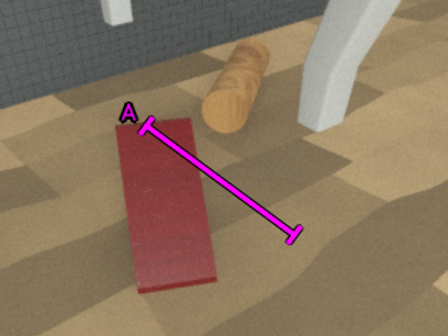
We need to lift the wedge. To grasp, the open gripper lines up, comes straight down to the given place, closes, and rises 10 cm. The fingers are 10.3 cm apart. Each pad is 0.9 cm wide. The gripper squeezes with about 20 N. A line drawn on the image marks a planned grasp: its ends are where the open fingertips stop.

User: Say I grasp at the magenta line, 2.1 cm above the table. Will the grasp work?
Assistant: No.
